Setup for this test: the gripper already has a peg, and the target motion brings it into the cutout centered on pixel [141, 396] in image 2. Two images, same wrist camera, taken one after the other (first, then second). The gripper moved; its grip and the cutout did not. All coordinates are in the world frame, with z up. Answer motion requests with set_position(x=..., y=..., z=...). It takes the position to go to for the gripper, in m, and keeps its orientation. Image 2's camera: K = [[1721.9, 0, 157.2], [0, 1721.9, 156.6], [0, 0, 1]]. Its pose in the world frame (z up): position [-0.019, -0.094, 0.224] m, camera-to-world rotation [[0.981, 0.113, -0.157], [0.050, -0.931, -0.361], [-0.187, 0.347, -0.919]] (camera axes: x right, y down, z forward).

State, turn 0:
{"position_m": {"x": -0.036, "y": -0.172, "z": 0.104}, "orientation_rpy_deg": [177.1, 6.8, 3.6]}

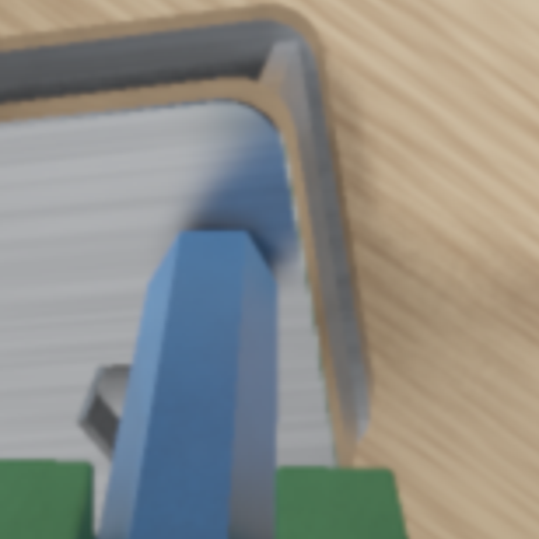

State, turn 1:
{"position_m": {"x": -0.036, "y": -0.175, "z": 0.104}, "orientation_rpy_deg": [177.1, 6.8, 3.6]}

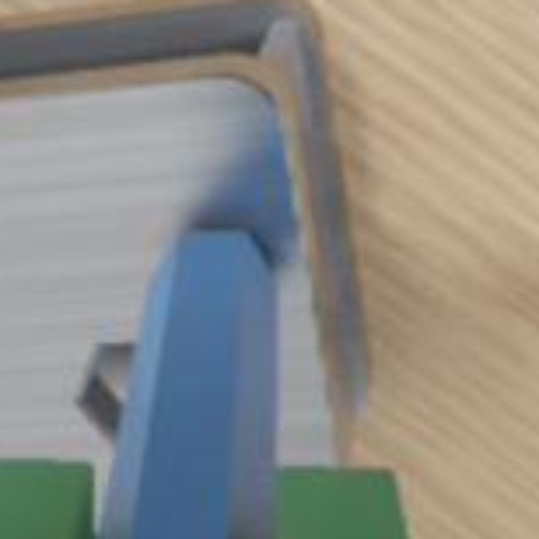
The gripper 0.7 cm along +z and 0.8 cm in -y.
set_position(x=-0.036, y=-0.183, z=0.111)

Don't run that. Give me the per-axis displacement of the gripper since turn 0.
{"x": 0.000, "y": -0.003, "z": 0.000}

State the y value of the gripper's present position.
-0.175
